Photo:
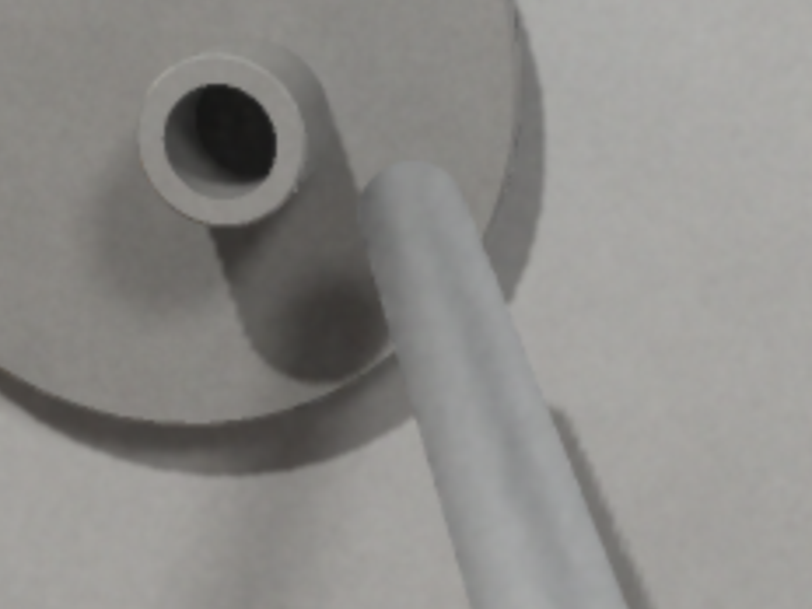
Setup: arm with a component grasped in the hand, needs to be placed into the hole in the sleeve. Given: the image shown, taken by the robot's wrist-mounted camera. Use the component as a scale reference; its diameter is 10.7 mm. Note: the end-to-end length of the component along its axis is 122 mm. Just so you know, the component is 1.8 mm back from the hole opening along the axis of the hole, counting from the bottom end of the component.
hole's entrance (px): (220, 142)
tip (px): (411, 213)
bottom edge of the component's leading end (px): (412, 264)
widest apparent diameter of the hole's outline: 118 px
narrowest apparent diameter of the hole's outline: 110 px
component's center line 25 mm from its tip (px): (448, 319)
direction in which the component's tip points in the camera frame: [-0.22, -0.56, 0.80]
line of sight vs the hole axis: 11°
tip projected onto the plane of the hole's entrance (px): (413, 210)
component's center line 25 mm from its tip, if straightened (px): (389, 254)
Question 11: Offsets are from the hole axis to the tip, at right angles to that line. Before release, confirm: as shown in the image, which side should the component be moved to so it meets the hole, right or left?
Left
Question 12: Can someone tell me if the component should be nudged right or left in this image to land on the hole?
It should be nudged left.
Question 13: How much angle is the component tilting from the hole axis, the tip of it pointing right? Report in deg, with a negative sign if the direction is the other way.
-11
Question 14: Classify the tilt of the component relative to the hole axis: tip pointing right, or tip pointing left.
left
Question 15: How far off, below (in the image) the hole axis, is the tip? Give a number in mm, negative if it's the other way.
7
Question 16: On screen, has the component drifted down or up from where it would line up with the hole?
Down
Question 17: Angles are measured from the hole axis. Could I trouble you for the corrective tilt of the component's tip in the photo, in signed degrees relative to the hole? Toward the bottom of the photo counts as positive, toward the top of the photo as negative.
+14°
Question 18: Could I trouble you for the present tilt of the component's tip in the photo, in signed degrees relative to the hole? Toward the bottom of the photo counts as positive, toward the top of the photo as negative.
-14°
